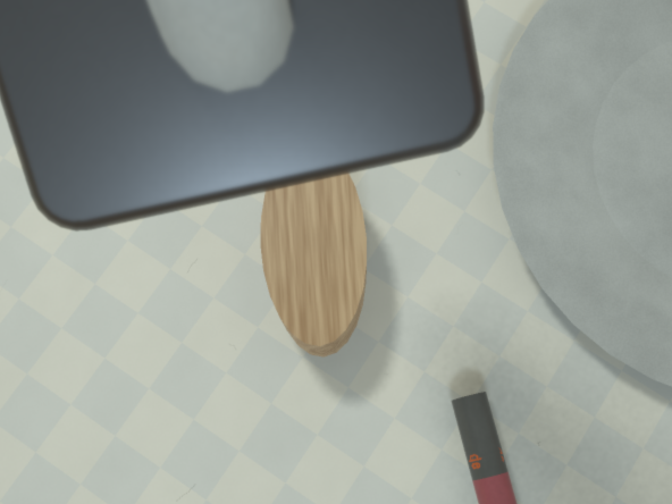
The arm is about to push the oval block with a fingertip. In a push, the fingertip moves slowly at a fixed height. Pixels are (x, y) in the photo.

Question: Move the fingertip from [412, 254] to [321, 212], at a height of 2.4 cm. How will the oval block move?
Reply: It slides, and turns counterclockwise by about 30° (seen from above).
